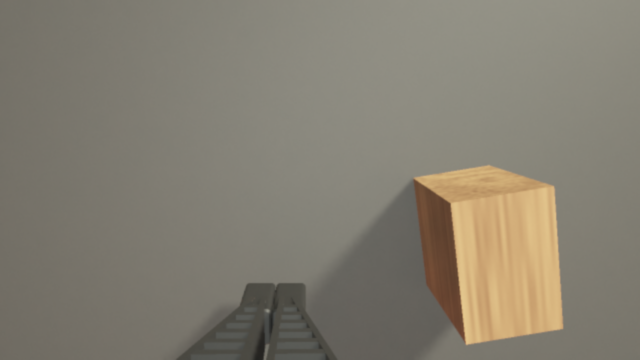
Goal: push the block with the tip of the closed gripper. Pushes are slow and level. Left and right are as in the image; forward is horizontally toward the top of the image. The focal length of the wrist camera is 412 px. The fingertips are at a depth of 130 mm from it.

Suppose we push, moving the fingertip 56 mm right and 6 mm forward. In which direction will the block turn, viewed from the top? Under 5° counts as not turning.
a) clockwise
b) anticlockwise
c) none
b

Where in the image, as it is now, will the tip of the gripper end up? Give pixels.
(452, 279)

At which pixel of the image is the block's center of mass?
(479, 244)

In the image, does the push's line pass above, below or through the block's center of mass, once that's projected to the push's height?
Below it
